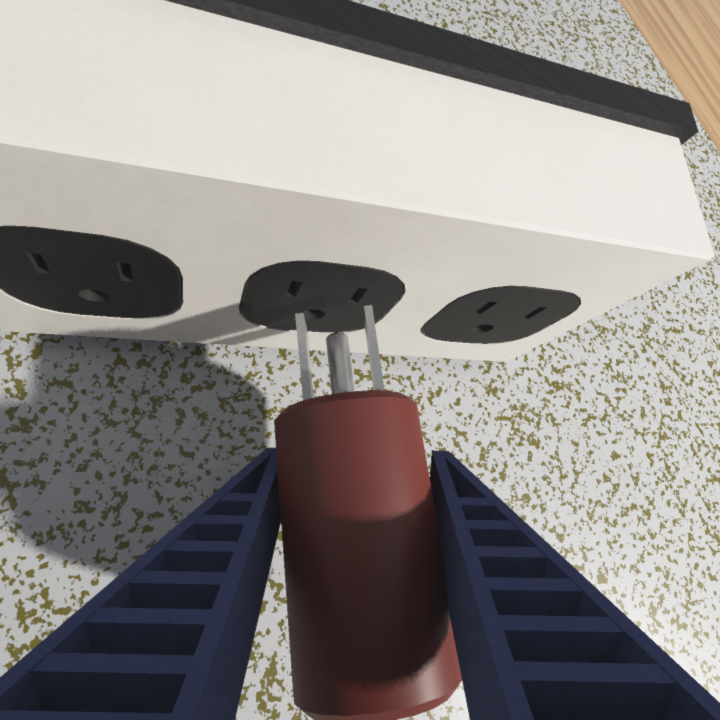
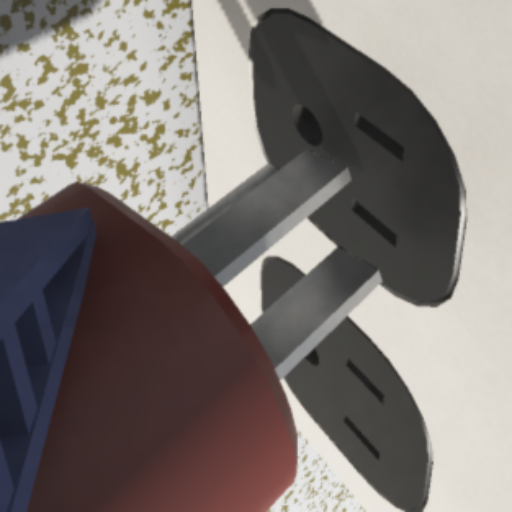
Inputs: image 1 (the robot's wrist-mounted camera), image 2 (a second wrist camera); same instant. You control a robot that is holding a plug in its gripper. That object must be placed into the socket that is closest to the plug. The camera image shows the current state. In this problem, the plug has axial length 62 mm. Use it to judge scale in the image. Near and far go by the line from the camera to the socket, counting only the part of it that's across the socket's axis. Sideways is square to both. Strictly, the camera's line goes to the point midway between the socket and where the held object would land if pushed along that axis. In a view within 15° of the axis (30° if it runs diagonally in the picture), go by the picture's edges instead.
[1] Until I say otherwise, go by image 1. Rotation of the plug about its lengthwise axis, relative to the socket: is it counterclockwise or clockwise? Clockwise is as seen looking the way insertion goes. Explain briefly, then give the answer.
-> Across its leading end, its midline runs from (300, 329) to (370, 320)
Matched to the socket, that would run from (300, 324) to (368, 325)
So it's rolled about 18° counterclockwise
Final answer: counterclockwise

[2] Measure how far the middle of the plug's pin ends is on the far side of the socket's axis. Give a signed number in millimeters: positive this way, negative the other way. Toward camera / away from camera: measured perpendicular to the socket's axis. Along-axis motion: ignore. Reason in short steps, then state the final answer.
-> Image 1: leading end at (335, 324), socket at (320, 303)
Image 2: leading end at (314, 196), socket at (342, 153)
Let g be the gap along the axis, d the offset away from image 1's camera, and s the offset to the right in image 1
s ≈ 3.0 mm
In image 1 it looks 4.4 mm out along the axis: 0.91 g + 0.41 d - 0.01 s = 4.4
In image 2 it looks 2.1 mm across the axis (down is positive): -0.63 d + 0.78 s = 2.1
Solving: g = 4.7 mm, d = 0.4 mm
Final answer: +0.4

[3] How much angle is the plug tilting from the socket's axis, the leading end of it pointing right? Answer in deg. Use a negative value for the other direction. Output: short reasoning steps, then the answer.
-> Leading end at (335, 324)
50 mm back along its center line: (368, 600)
If it were straight, that would be at (344, 601)
The difference has a component of 23.1 px right
At about 5.97 px/mm, that's 23.1 / 5.97 = 3.9 mm
Its rear end leans asin(3.9 / 50) = 4° that way, so its leading end points left
Final answer: -4

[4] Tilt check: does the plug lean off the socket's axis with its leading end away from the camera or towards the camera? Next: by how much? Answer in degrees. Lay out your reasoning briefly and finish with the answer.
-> If it were straight, the plug would be seen about 68° from end-on
It's seen about 67° from end-on
Its rear end leans 68 - 67 = 1° towards the camera, so its leading end points away from the camera
Final answer: away, 1 deg

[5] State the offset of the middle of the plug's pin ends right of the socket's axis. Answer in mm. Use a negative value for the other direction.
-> +3.0

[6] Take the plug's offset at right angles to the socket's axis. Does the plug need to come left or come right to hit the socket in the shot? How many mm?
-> Left, 3.0 mm
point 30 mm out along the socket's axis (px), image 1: (323, 453)
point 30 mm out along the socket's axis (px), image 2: (103, 312)
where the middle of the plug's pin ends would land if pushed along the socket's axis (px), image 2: (344, 175)
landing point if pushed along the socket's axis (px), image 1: (334, 303)
